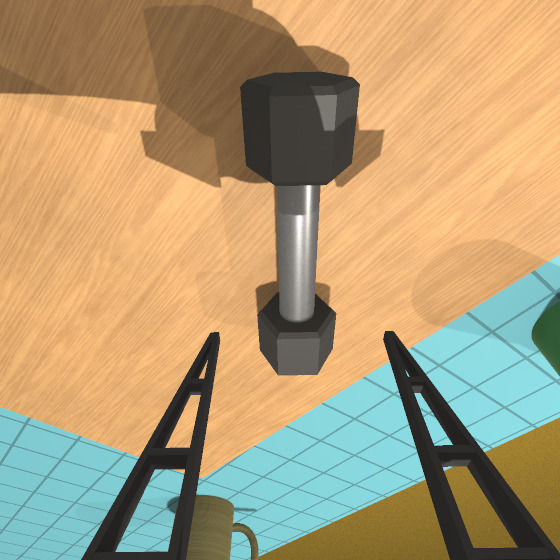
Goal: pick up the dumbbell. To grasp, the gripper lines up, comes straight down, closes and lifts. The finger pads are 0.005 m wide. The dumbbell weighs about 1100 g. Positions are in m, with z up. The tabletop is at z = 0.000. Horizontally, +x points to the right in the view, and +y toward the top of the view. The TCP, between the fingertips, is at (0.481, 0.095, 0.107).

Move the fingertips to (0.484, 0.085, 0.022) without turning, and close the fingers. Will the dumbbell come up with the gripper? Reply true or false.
true

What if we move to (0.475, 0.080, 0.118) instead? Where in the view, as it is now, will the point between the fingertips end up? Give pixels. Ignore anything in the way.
(287, 379)

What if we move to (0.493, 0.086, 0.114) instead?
(330, 362)
